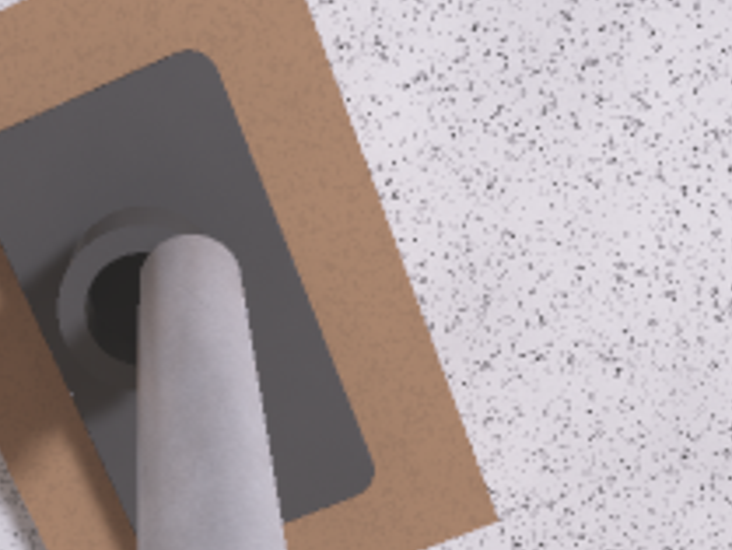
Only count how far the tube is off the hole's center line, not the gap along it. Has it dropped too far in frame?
No

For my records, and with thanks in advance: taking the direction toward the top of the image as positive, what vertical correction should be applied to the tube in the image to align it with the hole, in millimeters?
-5.2 mm

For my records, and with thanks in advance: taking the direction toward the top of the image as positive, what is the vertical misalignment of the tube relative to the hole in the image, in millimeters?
+5.2 mm

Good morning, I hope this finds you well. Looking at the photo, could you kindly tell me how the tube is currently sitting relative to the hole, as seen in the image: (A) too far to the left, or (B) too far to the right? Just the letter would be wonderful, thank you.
B

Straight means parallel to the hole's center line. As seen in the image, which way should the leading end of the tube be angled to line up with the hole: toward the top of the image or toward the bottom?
bottom

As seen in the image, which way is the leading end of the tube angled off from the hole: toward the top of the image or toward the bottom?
top
